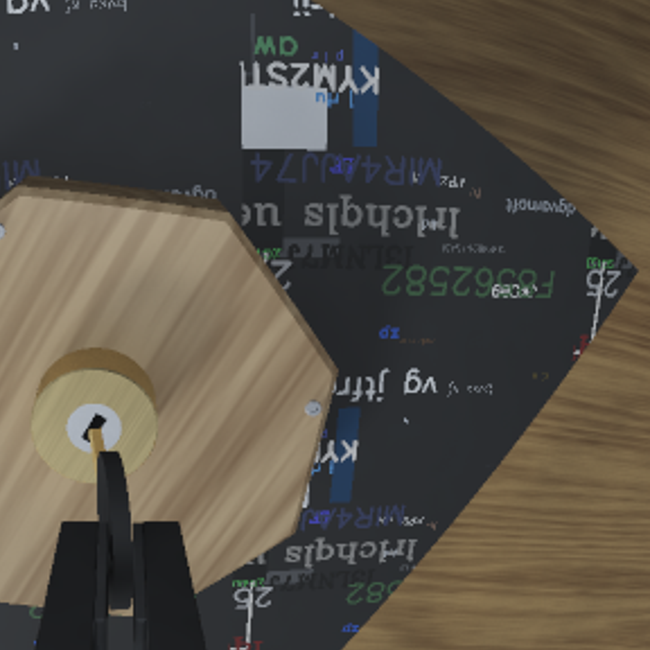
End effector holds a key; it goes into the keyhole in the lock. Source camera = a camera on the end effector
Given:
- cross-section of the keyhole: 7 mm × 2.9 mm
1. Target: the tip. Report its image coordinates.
[94, 434]

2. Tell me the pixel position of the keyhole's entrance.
[94, 428]

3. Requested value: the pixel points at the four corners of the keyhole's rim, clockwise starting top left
[96, 413], [107, 419], [92, 443], [80, 437]

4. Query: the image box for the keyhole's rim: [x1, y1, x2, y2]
[80, 413, 107, 443]

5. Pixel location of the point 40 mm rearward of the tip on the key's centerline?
[118, 553]

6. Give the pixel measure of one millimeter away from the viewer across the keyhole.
4.0

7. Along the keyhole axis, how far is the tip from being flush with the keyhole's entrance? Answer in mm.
10.1 mm

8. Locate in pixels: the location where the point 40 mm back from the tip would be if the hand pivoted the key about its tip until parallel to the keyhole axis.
[87, 540]

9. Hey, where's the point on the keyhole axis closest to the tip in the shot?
[92, 448]

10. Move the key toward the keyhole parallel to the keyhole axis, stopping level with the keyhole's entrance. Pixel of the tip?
[95, 414]

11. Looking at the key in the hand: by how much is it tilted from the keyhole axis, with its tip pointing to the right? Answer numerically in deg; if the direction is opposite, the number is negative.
-8

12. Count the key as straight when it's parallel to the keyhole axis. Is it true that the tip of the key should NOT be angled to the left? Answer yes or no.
yes

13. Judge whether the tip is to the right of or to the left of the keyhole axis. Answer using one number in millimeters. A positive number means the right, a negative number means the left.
+0.2

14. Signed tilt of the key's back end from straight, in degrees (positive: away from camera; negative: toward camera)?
+4°

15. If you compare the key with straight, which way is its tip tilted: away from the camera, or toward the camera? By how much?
Toward the camera, 4 degrees

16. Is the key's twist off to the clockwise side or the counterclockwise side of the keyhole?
counterclockwise

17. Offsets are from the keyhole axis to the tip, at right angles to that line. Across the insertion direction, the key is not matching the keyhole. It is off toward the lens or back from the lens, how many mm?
Toward the lens, 3.4 mm.

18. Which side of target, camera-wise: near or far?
Near.
